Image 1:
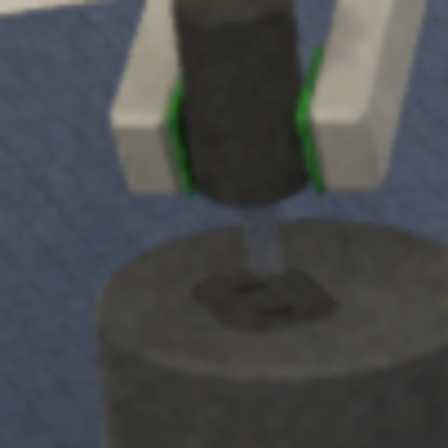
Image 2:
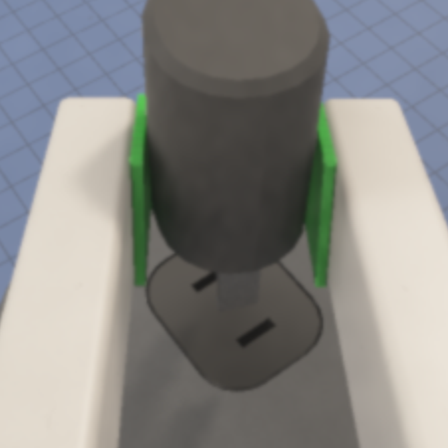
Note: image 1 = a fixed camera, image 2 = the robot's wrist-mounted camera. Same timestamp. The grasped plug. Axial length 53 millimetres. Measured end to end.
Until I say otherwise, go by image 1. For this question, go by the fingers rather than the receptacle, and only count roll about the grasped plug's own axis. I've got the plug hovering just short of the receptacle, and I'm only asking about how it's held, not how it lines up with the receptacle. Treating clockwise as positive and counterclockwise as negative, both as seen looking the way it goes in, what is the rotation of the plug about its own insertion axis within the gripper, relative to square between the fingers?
-17°
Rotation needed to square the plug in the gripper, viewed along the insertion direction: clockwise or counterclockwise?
Clockwise
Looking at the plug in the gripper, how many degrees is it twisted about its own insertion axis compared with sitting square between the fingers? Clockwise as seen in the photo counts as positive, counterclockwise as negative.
-17°
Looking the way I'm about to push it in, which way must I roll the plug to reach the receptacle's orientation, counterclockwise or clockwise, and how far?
Counterclockwise, 18°.
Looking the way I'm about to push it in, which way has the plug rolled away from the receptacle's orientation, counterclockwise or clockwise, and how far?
Clockwise, 18°.
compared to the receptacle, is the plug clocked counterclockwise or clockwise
clockwise
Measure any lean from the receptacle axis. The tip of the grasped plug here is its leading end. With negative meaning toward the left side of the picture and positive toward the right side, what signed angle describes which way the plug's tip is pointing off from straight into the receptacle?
+5°
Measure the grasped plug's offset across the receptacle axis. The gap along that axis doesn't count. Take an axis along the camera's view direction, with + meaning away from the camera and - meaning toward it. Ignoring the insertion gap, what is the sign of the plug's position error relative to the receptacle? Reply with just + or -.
-
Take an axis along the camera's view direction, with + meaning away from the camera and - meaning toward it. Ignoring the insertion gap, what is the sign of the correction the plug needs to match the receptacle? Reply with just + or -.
+
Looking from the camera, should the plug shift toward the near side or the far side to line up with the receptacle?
Far side
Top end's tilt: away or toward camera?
toward
